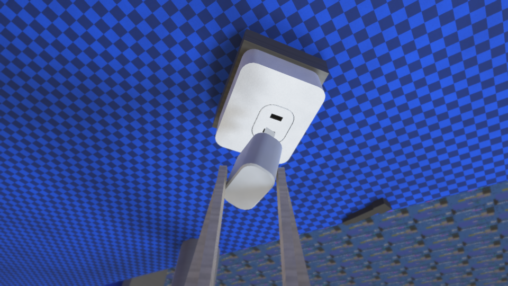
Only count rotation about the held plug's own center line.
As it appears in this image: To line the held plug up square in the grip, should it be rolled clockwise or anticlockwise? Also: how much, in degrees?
30 degrees anticlockwise
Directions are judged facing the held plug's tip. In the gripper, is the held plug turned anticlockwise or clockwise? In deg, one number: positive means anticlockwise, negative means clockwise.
30
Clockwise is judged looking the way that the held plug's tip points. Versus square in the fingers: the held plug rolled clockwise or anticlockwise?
Clockwise
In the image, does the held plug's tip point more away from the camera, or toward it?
Away
